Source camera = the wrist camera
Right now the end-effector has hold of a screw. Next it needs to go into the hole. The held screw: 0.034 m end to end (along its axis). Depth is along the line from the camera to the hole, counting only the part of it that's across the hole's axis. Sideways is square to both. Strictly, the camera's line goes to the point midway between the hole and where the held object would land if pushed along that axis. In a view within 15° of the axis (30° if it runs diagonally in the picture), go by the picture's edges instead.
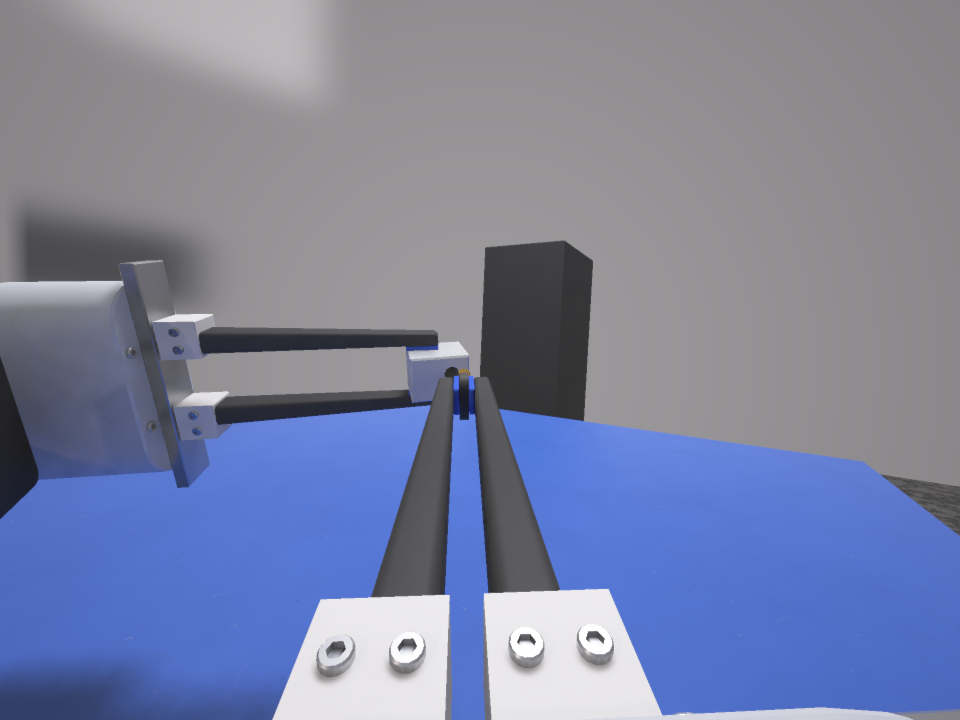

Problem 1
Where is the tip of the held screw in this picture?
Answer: (463, 374)
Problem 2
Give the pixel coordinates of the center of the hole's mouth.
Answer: (452, 374)
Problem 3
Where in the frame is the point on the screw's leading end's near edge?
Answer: (460, 369)
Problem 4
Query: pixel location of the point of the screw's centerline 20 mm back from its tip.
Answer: (464, 389)
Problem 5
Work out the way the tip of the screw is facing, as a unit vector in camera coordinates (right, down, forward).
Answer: [-0.04, -0.27, 0.96]
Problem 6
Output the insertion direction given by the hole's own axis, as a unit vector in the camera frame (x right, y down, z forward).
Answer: [-0.25, -0.29, 0.92]
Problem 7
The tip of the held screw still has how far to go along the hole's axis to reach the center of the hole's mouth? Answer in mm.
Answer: 7 mm
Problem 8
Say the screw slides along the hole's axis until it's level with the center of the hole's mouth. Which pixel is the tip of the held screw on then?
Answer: (460, 369)
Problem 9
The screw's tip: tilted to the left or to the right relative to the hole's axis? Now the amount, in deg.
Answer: 10° right
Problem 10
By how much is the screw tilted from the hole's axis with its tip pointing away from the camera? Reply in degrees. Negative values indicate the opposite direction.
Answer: 7
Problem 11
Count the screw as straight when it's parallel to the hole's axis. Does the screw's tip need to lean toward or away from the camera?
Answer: It needs to lean toward the camera.
